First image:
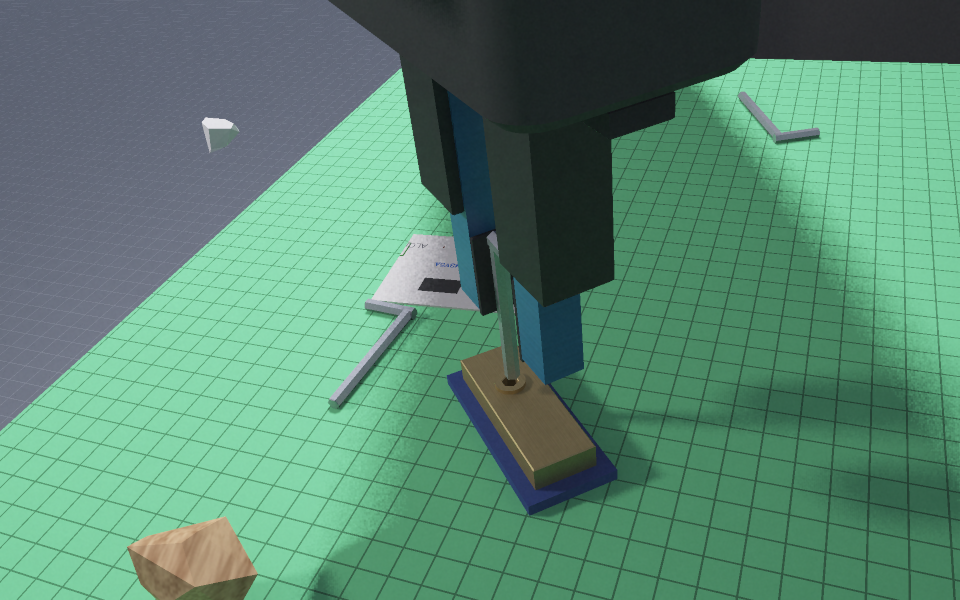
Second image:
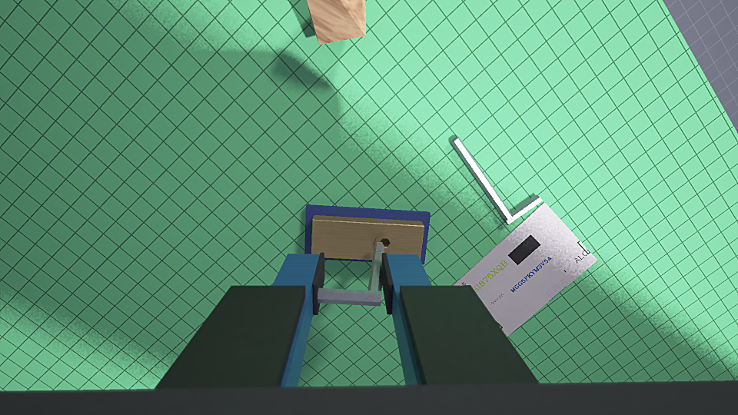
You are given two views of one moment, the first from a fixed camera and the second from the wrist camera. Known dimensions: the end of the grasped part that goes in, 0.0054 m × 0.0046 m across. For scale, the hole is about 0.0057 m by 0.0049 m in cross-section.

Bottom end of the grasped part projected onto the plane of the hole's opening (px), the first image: x=513, y=386
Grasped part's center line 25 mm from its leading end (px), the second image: x=377, y=263
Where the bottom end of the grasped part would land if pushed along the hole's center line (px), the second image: x=378, y=242
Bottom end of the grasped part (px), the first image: x=512, y=375
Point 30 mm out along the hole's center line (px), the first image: x=501, y=312
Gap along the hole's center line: 5 mm
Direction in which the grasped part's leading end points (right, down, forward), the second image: [0.06, -0.21, 0.98]
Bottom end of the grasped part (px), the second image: x=379, y=245
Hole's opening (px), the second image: x=384, y=243
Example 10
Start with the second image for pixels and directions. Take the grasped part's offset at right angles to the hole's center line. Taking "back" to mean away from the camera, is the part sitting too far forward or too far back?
too far forward
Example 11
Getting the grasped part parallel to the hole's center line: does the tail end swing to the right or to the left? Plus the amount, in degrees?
5 degrees right
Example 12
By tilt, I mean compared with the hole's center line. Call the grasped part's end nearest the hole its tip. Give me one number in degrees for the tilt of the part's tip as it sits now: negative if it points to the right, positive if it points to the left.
-5°
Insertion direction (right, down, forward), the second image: [-0.04, -0.25, 0.97]
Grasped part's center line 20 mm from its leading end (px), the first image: x=508, y=334
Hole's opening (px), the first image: x=510, y=380
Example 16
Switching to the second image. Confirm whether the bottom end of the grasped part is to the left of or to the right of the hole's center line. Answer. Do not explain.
Left
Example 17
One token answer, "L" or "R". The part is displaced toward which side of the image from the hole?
L
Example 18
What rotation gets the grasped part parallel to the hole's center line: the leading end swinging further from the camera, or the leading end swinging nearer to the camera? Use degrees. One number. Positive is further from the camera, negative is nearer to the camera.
-4
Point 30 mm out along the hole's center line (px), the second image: x=390, y=266
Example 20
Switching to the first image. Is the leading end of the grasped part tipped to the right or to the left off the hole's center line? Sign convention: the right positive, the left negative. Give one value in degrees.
0
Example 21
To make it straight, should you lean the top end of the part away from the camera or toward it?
away
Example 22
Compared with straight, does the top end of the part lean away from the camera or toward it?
toward
